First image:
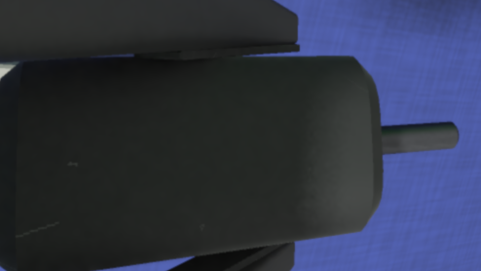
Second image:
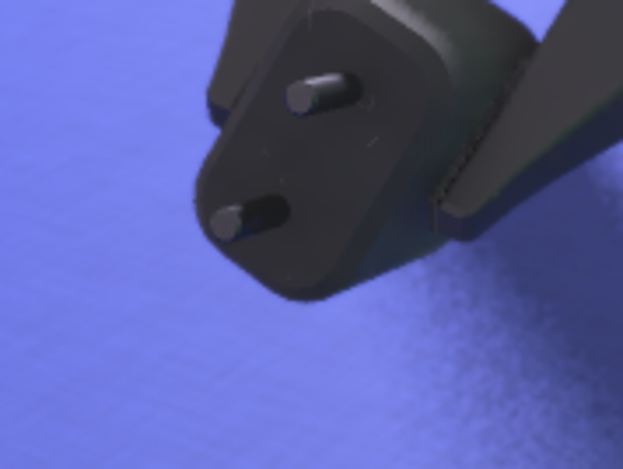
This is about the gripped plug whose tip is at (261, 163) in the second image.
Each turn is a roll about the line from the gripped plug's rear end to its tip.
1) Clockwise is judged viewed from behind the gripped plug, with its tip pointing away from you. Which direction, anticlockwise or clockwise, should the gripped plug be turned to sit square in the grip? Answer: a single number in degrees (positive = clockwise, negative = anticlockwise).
11.1

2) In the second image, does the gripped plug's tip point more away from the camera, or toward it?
Toward

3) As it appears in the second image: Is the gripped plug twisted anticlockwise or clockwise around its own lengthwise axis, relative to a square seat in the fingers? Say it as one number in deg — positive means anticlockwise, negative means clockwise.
-11.1

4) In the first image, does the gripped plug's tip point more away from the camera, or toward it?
Away

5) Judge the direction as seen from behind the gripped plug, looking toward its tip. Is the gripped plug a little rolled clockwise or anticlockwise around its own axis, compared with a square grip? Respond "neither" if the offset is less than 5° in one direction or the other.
Anticlockwise
